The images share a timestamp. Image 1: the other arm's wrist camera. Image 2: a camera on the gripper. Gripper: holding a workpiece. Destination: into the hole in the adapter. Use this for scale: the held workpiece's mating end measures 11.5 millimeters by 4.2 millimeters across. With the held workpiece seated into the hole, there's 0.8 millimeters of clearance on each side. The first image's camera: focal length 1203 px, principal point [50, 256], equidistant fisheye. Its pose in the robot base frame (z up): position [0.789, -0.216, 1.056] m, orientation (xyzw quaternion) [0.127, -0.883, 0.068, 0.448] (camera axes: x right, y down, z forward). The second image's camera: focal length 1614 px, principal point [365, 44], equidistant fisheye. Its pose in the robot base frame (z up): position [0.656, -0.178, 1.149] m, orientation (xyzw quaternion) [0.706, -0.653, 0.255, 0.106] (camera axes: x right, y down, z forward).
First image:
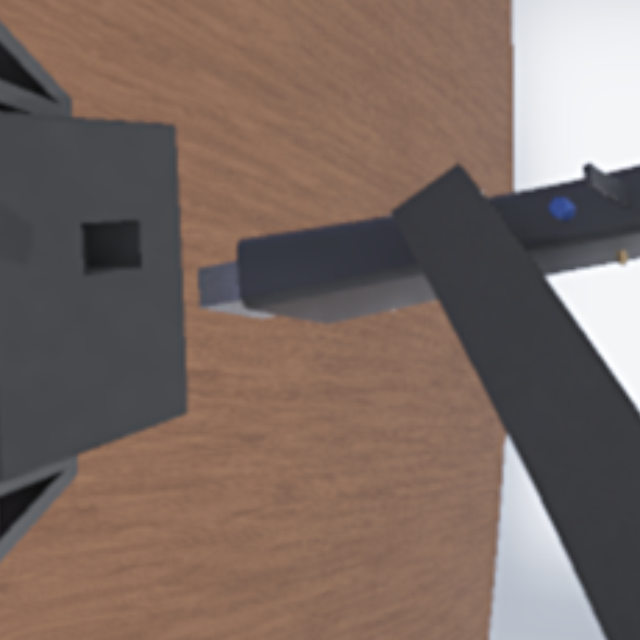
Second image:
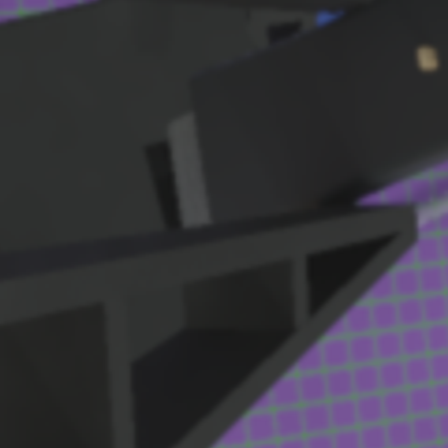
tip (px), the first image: [228, 294]
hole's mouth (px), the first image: [112, 246]
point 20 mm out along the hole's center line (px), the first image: [273, 242]
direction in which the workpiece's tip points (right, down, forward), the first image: [-0.74, 0.17, 0.65]
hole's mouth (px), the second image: [180, 195]
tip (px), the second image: [191, 178]
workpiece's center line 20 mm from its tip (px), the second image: [301, 129]
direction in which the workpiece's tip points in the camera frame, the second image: [-0.60, 0.30, 0.74]
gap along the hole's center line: 15 mm
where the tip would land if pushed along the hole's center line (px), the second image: [134, 187]
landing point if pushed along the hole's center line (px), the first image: [104, 294]
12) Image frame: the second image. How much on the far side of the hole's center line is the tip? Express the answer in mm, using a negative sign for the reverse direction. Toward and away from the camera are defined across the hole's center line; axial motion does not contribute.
-6
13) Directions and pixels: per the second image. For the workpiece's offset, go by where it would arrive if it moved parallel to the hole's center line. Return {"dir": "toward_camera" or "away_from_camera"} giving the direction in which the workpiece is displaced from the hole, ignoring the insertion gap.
{"dir": "toward_camera"}
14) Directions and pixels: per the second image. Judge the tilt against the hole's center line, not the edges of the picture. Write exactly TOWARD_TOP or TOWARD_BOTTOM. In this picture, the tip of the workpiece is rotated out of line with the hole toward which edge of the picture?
TOWARD_BOTTOM
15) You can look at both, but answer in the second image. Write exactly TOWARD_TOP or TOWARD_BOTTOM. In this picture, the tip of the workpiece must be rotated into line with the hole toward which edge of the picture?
TOWARD_TOP
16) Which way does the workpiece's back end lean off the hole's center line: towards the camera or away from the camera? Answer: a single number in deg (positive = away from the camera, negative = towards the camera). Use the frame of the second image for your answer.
+8
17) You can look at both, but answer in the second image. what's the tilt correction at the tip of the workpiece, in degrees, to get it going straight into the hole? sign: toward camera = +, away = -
-8°
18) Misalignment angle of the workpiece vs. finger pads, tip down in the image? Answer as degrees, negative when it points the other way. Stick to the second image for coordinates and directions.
+13
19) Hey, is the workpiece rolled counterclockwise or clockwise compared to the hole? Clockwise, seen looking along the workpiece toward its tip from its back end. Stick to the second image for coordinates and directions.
clockwise
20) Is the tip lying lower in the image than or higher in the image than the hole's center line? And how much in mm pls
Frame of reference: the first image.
5 mm lower
